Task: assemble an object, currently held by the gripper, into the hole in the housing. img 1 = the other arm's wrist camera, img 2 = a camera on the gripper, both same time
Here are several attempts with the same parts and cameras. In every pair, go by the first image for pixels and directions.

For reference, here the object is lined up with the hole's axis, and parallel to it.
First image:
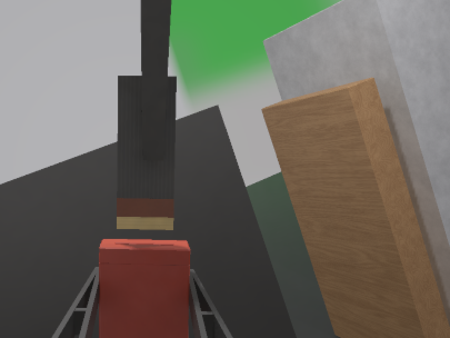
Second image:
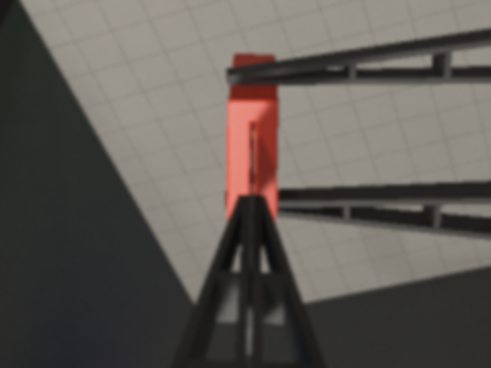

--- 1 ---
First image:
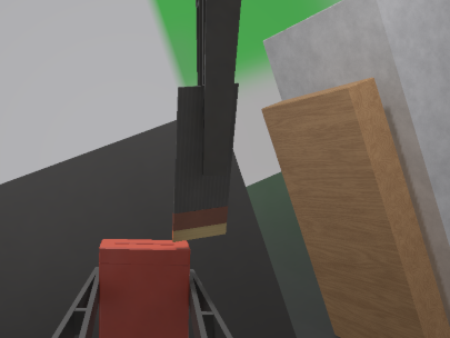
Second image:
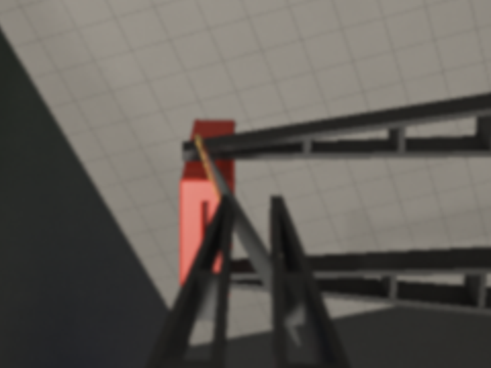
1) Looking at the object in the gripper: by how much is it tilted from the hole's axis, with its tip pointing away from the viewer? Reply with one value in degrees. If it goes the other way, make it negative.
17
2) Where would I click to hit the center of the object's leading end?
[199, 237]

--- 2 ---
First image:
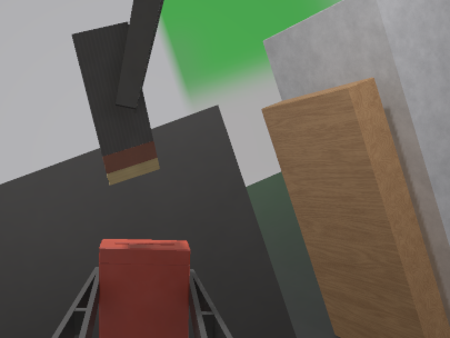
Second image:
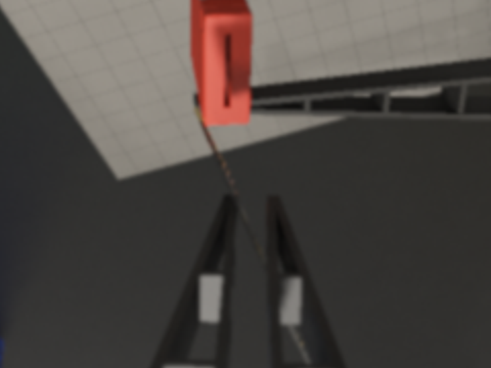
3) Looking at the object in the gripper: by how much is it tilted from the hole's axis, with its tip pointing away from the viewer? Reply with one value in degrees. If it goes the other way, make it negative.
12
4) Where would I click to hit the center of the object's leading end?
[134, 176]

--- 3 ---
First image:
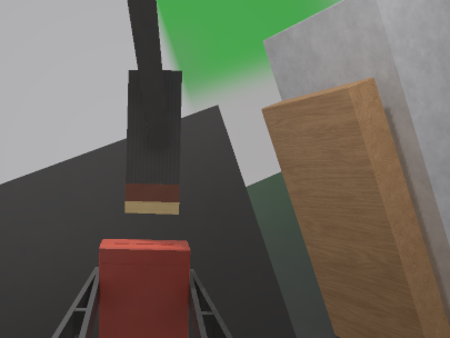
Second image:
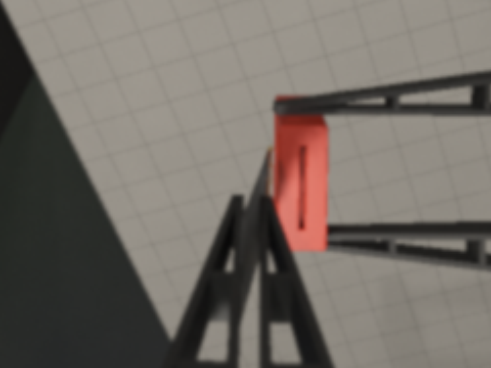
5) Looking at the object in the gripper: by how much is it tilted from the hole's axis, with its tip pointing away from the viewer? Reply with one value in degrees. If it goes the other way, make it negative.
-6
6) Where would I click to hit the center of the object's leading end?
[151, 213]

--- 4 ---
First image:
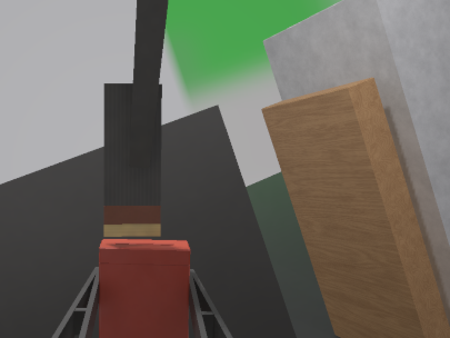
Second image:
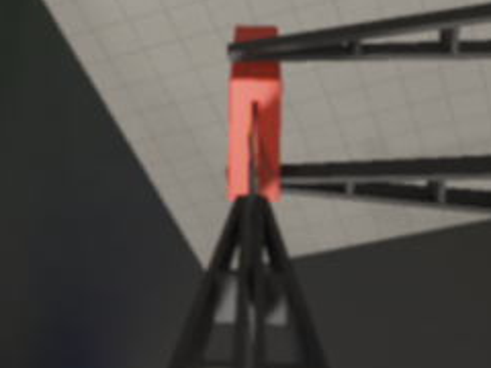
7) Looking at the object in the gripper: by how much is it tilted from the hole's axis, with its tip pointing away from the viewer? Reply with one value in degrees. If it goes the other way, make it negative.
0
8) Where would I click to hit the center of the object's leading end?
[132, 236]

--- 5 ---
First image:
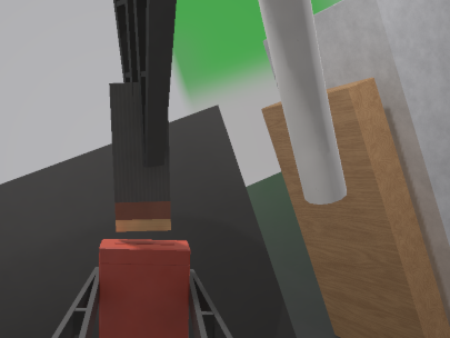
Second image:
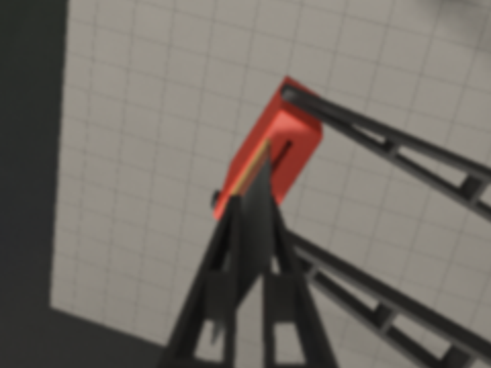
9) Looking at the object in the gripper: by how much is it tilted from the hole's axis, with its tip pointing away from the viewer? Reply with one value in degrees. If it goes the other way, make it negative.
6
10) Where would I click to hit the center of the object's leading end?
[143, 230]
